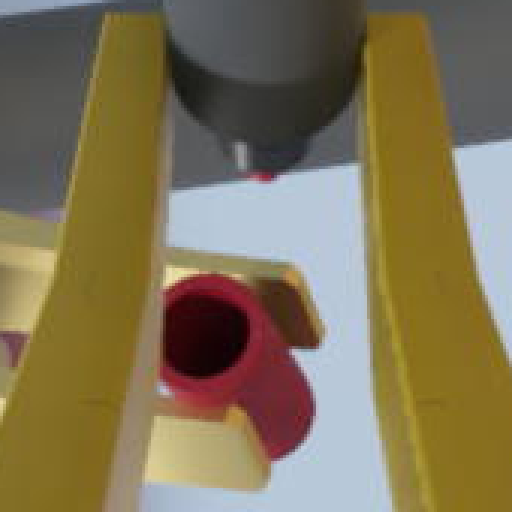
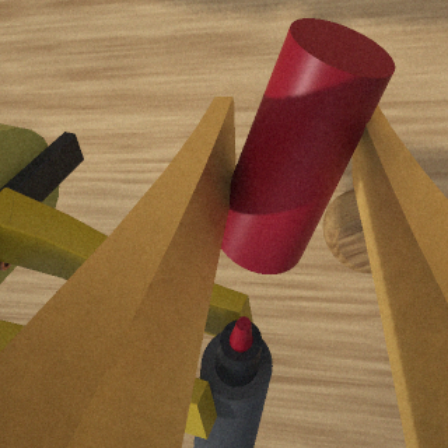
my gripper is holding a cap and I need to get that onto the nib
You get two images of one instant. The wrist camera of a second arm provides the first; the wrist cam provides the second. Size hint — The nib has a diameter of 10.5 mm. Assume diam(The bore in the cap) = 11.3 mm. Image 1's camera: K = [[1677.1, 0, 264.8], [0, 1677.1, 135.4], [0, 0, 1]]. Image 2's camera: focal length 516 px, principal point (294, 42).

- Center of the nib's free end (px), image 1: (265, 169)
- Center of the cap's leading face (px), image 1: (203, 332)
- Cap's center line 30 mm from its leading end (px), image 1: (252, 397)
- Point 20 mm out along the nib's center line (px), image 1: (265, 265)
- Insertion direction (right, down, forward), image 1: [0.00, -0.54, -0.84]
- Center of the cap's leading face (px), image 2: (259, 235)
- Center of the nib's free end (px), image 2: (243, 323)
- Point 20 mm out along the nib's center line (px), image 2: (252, 268)
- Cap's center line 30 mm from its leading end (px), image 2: (325, 85)
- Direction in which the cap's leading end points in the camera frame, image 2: [-0.34, 0.85, 0.40]
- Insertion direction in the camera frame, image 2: [-0.14, 0.83, 0.54]
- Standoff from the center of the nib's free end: 40.7 mm
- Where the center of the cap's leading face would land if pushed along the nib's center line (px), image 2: (238, 360)
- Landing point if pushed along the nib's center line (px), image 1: (190, 151)

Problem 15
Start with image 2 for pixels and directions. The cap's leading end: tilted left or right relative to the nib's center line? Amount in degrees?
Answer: Left, 11°

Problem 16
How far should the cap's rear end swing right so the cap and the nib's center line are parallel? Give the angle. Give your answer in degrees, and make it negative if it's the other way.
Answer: -11

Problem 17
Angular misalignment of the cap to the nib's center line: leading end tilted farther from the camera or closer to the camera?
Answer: Closer

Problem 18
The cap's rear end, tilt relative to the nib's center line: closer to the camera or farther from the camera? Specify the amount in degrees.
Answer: Farther, 8°

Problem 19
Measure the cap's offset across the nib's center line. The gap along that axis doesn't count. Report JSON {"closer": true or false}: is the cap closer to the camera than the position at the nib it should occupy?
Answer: {"closer": true}

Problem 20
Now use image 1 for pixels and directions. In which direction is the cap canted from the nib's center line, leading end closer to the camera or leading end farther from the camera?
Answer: Closer

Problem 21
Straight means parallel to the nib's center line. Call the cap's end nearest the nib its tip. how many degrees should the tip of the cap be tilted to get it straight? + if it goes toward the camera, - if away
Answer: -8°
